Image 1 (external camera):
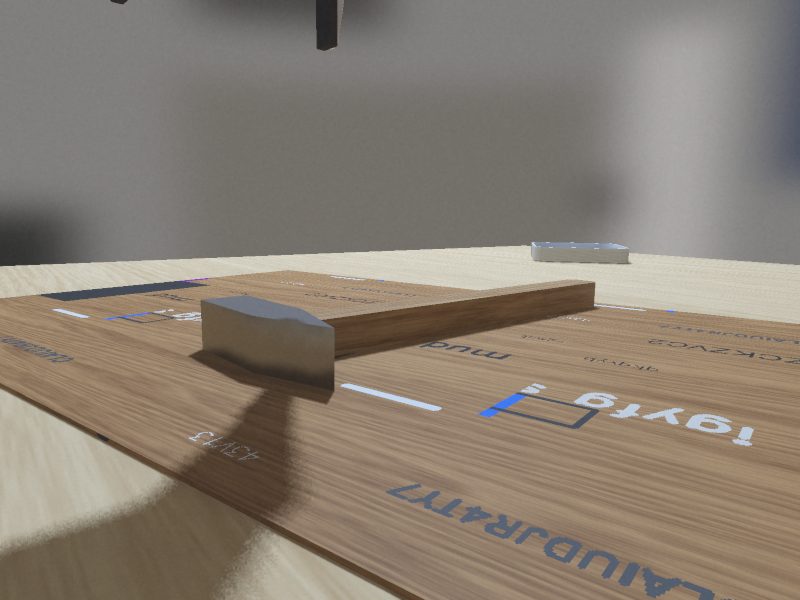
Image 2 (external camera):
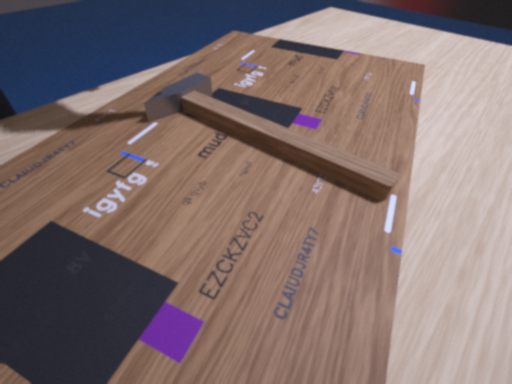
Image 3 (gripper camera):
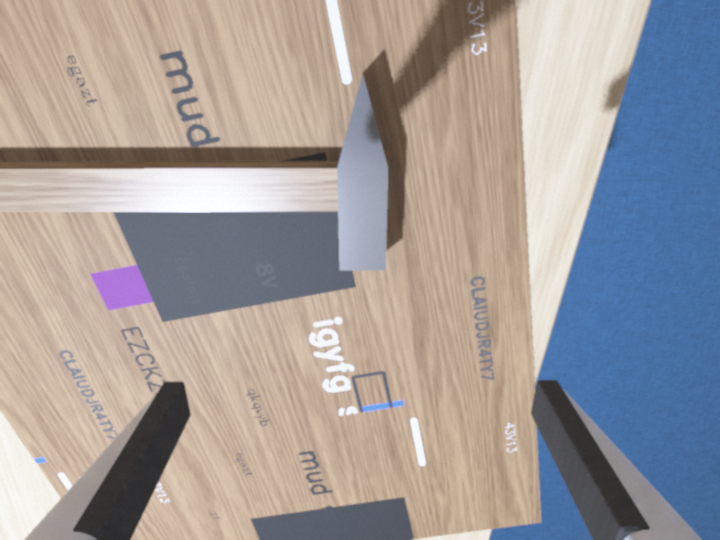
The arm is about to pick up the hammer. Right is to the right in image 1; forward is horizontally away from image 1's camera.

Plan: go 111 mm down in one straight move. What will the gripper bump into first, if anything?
Nothing
